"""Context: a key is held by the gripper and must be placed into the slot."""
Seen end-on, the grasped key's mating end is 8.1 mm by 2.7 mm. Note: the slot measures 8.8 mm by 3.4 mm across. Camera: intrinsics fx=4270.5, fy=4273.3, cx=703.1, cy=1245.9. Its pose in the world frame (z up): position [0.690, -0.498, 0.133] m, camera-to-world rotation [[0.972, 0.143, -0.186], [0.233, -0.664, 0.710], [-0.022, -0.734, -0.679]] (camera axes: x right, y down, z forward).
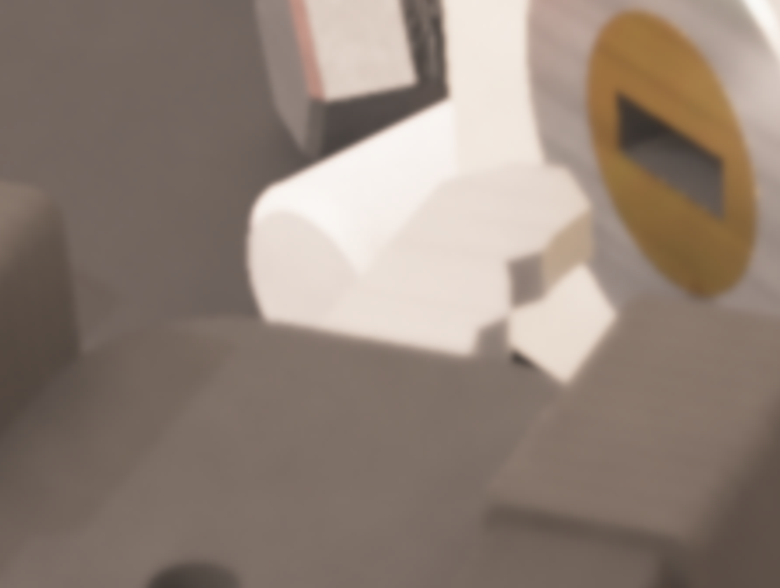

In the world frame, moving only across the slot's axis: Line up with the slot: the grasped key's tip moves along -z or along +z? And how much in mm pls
1.2 mm +z

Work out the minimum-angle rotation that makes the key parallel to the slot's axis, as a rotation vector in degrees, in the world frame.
[0, 0, -34]

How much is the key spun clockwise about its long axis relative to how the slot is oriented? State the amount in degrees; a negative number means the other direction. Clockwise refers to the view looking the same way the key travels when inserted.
0

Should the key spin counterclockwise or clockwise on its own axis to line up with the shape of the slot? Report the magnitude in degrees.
0 degrees

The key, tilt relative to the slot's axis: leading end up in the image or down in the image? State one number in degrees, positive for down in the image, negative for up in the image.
-17

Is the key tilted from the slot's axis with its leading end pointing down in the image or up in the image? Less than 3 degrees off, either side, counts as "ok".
up

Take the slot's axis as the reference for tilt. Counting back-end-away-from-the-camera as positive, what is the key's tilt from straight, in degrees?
-29 degrees

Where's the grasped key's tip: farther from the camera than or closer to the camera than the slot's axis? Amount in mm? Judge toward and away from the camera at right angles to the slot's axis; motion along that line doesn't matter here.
3.1 mm farther

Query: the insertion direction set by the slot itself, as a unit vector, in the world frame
[0.65, 0.76, 0.00]
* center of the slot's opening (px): (670, 155)
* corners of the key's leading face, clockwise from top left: (518, 161), (565, 168), (567, 219), (520, 211)
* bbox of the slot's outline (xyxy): [616, 88, 725, 222]
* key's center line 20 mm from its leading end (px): (377, 398)
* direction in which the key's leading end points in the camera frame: [0.35, -0.64, 0.69]
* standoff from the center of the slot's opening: 5.5 mm
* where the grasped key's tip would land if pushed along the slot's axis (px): (636, 155)
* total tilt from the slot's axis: 34 degrees
